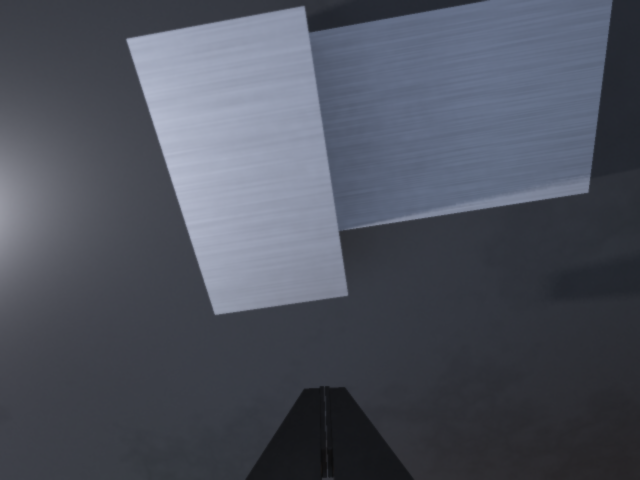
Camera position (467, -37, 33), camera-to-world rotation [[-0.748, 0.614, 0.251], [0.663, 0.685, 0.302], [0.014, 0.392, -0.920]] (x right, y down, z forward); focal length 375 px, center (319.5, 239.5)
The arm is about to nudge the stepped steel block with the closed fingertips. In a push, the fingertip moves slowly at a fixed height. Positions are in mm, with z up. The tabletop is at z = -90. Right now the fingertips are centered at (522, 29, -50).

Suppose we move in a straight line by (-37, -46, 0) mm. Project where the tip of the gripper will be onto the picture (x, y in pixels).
(313, 210)

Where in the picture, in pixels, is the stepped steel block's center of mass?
(340, 143)

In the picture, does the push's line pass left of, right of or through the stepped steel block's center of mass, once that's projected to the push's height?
Left of it

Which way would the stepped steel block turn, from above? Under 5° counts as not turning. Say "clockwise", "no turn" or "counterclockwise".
clockwise

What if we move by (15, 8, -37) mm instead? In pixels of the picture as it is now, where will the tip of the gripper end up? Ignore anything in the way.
(307, 356)

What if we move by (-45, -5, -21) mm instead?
(421, 264)

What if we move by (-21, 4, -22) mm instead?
(377, 323)
